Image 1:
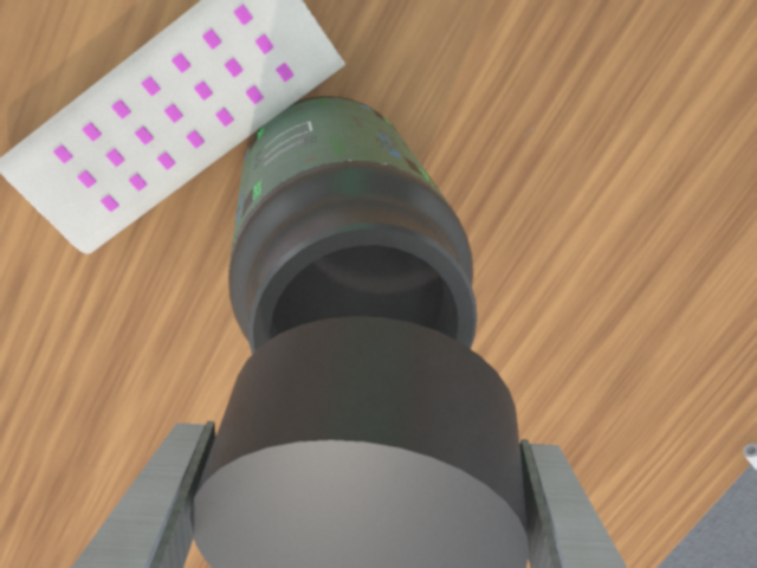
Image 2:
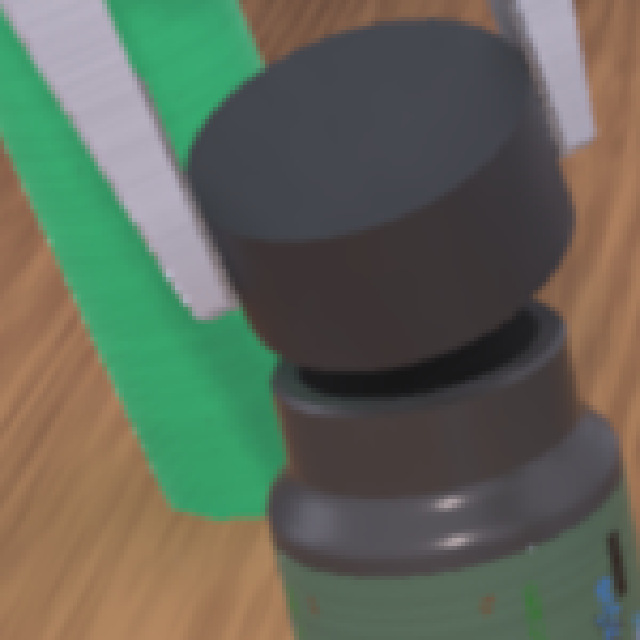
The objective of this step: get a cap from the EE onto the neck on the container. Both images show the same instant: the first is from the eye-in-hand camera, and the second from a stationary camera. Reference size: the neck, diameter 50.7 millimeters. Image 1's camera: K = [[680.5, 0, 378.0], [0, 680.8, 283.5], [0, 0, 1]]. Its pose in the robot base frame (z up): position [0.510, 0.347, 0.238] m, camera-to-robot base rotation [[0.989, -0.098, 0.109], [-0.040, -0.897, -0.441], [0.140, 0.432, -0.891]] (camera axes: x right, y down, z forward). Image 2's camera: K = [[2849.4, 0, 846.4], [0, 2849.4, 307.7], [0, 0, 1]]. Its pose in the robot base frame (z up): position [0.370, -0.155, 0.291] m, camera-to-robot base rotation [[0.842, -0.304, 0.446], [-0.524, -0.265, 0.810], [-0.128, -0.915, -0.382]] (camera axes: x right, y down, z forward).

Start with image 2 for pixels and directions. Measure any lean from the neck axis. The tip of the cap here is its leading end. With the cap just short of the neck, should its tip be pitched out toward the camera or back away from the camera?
Out toward the camera
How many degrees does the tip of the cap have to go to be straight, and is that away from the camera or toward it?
16°, toward the camera
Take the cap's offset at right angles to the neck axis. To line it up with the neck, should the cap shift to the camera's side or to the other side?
the other side
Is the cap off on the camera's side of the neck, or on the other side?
the camera's side
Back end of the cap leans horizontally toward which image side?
Left
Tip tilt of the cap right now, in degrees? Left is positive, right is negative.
-9°
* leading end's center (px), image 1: (372, 423)
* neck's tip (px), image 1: (365, 332)
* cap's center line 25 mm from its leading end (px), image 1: (358, 537)
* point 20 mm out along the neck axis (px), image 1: (378, 384)
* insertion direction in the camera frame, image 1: [-0.14, -0.43, 0.89]
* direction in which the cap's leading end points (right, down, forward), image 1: [0.09, -0.62, 0.78]
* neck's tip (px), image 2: (417, 346)
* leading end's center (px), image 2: (409, 255)
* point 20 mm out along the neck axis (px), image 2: (395, 237)
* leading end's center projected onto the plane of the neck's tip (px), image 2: (431, 364)
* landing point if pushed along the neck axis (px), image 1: (361, 369)
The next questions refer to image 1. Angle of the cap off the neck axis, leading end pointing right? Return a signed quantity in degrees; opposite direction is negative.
+15
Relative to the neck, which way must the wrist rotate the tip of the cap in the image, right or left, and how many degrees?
Left, 15 degrees
